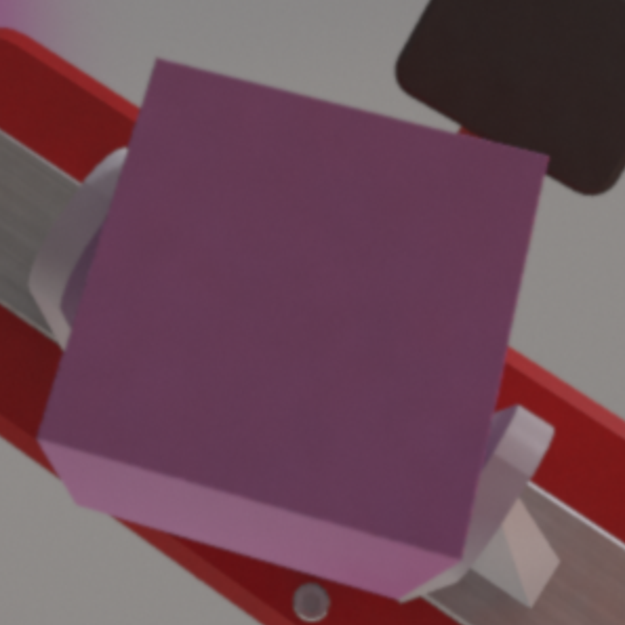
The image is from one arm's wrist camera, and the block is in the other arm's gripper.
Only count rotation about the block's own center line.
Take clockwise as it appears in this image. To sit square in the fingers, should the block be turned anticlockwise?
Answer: No

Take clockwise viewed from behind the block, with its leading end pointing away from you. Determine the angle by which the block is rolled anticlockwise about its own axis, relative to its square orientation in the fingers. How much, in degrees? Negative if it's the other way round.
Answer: -19

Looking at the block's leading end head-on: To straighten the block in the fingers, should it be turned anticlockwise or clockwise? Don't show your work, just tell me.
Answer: Clockwise

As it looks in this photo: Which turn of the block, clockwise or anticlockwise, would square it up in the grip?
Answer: Clockwise
